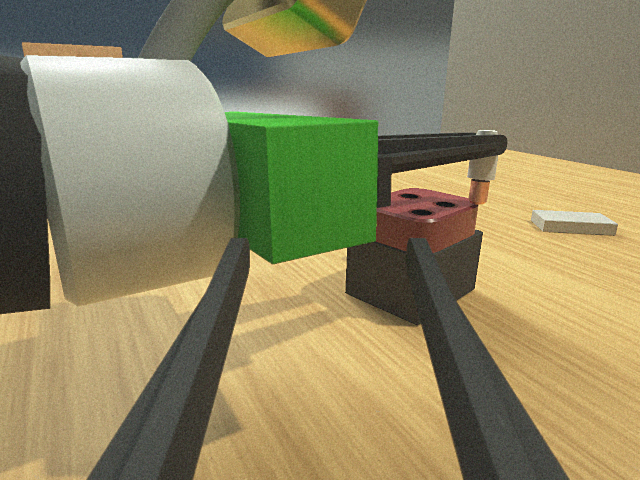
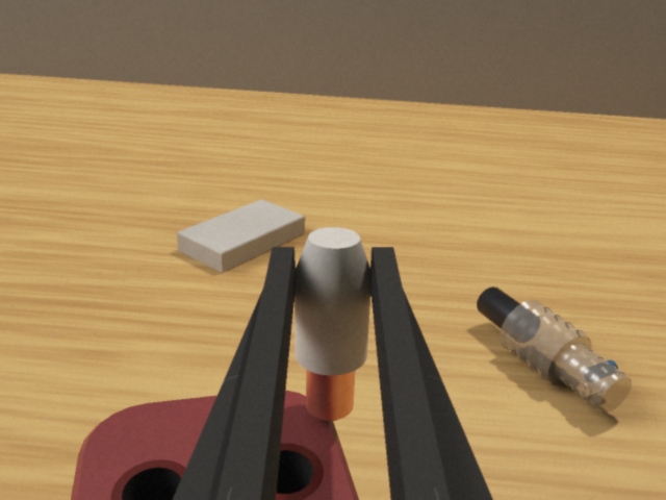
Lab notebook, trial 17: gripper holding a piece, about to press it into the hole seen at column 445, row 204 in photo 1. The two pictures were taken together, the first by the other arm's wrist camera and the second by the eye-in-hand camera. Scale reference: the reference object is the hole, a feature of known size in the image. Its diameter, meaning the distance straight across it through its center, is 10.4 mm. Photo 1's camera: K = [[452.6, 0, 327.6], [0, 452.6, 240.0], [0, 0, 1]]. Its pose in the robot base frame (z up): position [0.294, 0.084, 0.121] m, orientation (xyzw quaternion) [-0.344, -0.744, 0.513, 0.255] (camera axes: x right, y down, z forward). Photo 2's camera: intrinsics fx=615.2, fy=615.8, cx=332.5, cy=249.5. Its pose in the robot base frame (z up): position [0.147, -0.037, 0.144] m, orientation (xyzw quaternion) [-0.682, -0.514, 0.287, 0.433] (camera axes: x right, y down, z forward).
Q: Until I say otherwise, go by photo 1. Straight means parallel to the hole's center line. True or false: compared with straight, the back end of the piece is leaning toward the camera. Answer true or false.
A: false
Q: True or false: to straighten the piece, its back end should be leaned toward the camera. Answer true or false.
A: true
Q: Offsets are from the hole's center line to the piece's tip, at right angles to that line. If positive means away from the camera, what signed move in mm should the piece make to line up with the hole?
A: -7.3 mm
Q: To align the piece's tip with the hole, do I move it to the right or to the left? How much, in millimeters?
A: 16.5 mm left
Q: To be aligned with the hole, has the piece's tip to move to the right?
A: No
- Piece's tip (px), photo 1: (477, 203)
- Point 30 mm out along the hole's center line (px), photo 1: (452, 149)
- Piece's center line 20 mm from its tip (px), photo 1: (482, 166)
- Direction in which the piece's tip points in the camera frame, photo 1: [-0.05, 0.95, 0.30]
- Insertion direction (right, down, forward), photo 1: [-0.03, 0.94, 0.34]
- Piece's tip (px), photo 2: (329, 410)
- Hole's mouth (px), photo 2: (285, 471)
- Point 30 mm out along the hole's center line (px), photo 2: (288, 337)
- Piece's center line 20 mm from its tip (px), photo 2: (331, 327)
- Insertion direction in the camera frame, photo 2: [-0.05, 0.89, 0.46]
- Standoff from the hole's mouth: 0.6 mm
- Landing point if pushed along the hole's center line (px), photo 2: (329, 412)
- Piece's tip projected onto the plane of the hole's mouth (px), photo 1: (477, 204)
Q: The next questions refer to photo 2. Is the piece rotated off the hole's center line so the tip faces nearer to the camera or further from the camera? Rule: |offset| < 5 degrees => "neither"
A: neither
